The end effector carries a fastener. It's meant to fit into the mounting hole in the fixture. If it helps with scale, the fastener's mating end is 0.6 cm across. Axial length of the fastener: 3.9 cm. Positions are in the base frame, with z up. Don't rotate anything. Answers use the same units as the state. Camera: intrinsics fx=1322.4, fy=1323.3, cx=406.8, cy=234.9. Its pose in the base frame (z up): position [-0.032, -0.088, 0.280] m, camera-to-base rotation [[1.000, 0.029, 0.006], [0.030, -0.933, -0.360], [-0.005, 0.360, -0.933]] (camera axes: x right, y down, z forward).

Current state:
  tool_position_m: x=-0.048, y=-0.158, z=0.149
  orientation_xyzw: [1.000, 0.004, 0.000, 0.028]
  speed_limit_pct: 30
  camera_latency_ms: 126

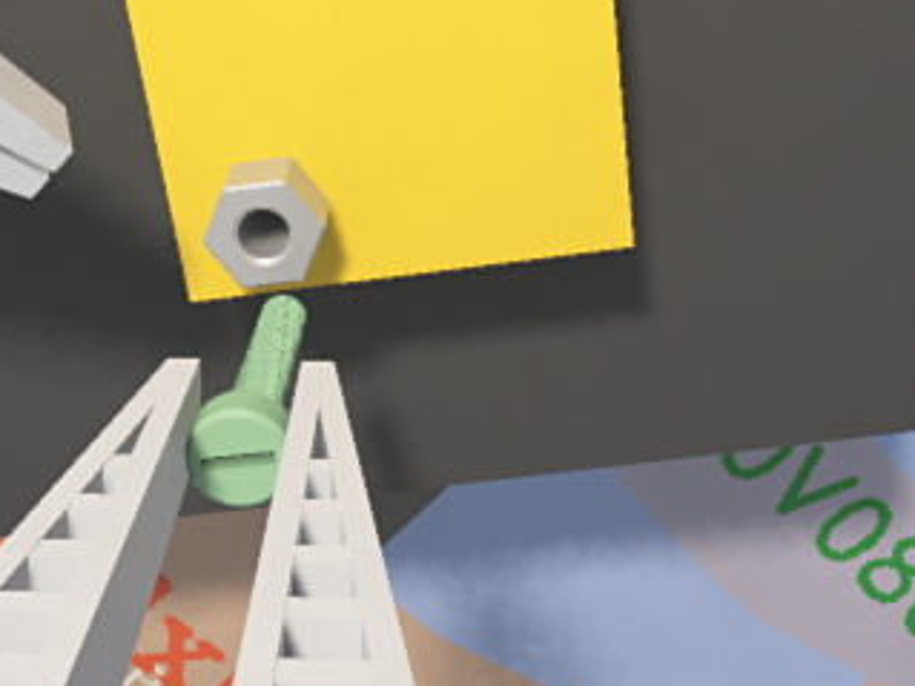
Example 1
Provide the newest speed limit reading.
30%

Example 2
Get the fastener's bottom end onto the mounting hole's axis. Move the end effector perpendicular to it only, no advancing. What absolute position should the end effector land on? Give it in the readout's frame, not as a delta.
x=-0.051, y=-0.150, z=0.149
